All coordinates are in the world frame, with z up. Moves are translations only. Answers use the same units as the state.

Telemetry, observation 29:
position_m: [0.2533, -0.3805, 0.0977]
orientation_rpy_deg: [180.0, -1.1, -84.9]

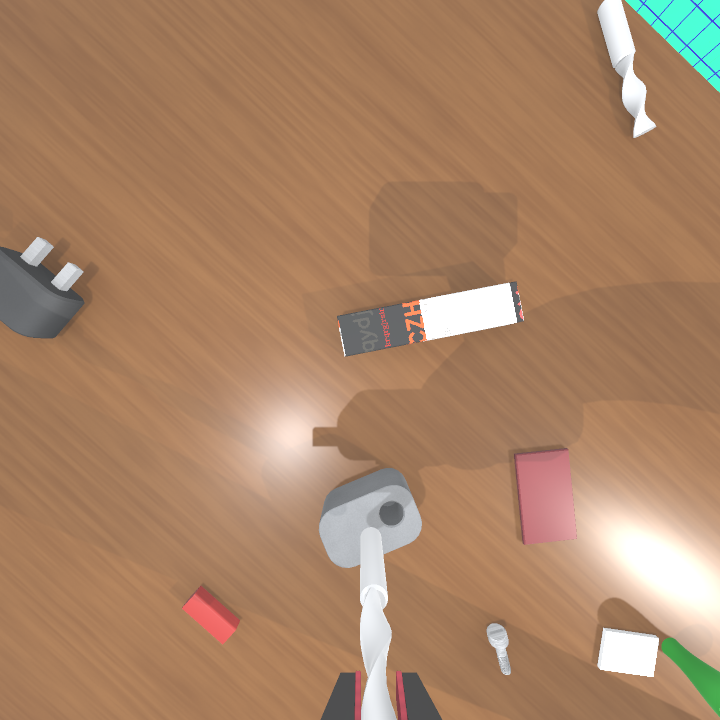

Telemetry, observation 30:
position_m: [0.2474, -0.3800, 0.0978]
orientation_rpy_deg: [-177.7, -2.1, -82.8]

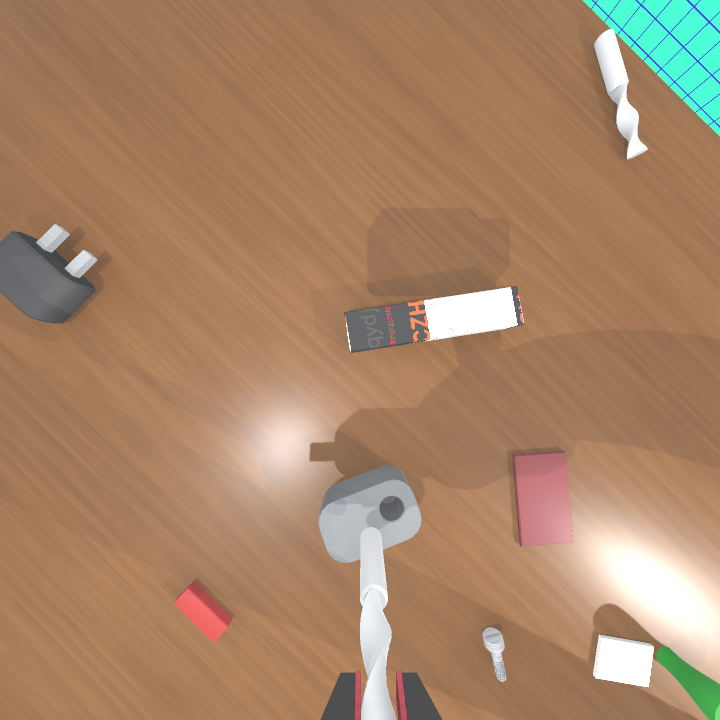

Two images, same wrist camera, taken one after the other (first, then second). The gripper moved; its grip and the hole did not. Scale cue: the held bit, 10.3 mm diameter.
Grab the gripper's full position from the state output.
[0.2474, -0.3800, 0.0978]

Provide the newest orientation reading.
[-177.7, -2.1, -82.8]
